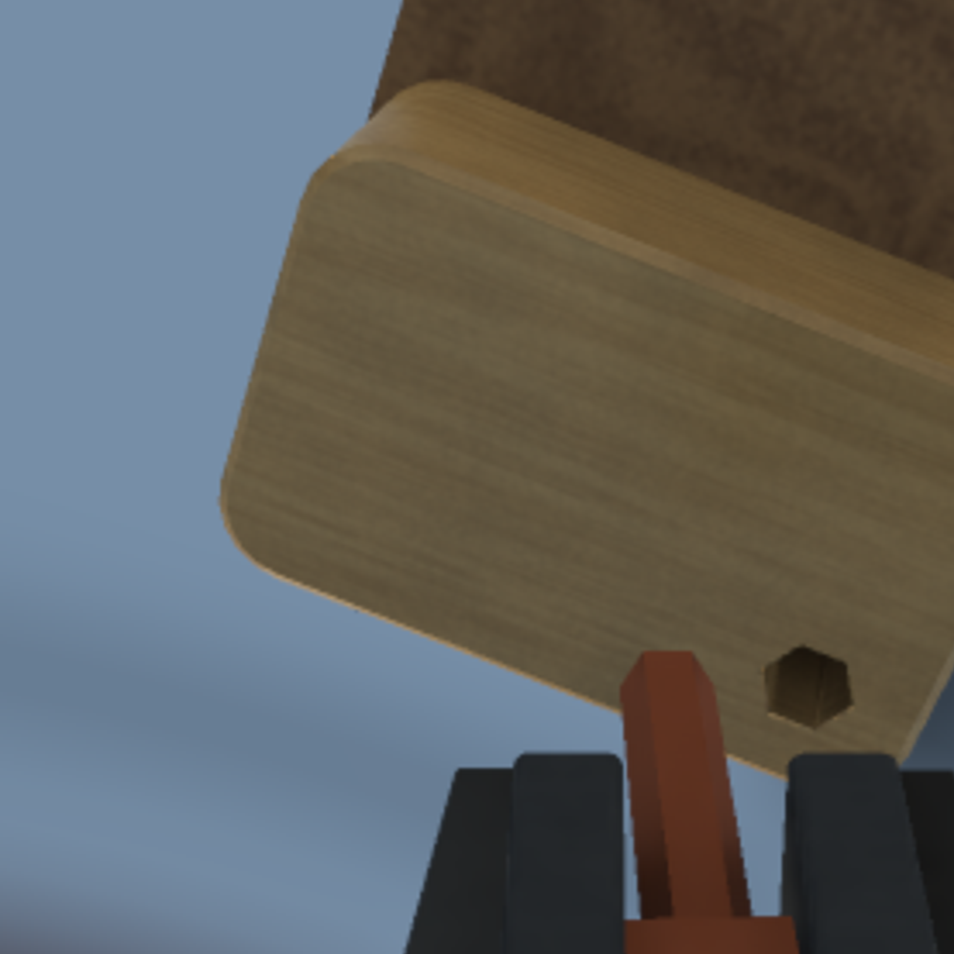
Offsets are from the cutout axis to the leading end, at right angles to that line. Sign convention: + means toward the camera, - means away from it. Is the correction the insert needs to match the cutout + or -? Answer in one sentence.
The correction is -.
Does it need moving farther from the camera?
Yes.
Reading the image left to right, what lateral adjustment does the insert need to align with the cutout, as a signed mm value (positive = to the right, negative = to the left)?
+10.9 mm
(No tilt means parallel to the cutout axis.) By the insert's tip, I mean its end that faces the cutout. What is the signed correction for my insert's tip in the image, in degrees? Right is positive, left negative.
12°
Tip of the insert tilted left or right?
Left
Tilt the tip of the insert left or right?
Right
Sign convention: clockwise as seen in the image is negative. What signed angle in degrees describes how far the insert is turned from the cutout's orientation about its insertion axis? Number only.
19
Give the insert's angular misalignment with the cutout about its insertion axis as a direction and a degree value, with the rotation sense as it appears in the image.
anticlockwise 19 deg
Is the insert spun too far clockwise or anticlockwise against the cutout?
anticlockwise
